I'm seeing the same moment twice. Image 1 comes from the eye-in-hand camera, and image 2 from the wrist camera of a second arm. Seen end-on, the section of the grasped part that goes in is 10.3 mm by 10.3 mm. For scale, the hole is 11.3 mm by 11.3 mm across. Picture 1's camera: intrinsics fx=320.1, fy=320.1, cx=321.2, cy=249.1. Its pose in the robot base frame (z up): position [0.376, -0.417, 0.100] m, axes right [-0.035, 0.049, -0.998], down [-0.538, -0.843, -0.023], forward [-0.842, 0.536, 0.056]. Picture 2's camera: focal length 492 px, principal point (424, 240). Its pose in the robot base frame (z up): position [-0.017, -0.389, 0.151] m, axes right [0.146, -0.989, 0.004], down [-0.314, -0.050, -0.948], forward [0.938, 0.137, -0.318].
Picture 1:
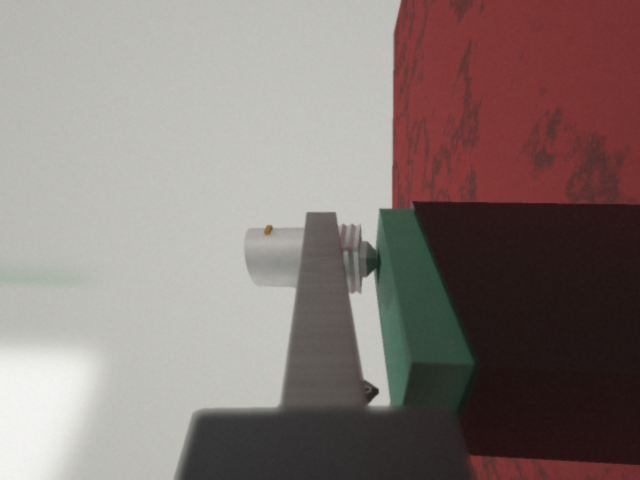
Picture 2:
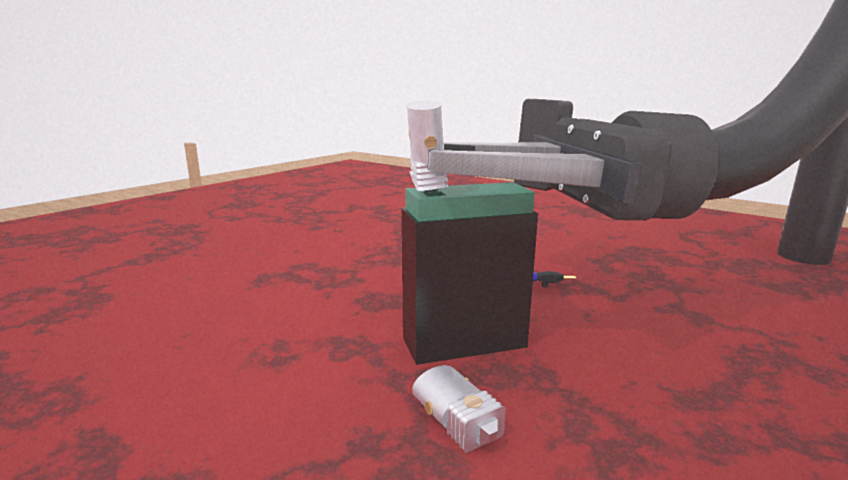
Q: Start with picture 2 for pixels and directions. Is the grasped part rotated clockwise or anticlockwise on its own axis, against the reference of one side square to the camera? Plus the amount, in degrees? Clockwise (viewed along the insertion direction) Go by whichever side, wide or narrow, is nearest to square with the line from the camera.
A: 9° anticlockwise
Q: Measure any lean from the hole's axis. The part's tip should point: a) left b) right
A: a
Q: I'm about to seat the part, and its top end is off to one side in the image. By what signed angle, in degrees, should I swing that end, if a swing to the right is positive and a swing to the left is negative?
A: 4°
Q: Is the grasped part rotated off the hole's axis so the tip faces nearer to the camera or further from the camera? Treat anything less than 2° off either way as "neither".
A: Further
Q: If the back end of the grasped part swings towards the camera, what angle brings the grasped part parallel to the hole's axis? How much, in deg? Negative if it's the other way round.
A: -7
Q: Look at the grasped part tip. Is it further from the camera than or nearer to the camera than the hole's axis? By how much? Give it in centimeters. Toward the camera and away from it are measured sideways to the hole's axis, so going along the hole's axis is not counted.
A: 0.09 cm further
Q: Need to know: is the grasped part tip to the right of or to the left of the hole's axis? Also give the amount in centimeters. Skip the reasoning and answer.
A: 0.25 cm left
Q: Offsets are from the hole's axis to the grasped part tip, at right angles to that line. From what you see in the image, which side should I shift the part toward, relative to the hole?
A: The right
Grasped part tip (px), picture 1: (376, 259)
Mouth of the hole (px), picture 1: (378, 265)
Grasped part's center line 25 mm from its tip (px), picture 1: (315, 258)
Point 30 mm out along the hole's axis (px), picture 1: (302, 263)
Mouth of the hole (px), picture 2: (434, 193)
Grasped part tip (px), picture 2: (430, 192)
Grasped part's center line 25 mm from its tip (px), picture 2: (427, 151)
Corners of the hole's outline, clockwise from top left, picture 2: (422, 192), (440, 191), (446, 195), (428, 196)
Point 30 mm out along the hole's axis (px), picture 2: (435, 142)
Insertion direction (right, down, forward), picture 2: [0.00, 0.95, 0.32]
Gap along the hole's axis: 0.06 cm
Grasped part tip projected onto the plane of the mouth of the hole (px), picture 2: (430, 193)
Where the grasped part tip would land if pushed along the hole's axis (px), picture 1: (378, 259)
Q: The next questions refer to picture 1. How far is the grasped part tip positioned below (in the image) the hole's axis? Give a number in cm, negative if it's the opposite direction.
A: -0.25
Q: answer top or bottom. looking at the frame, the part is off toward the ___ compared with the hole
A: top
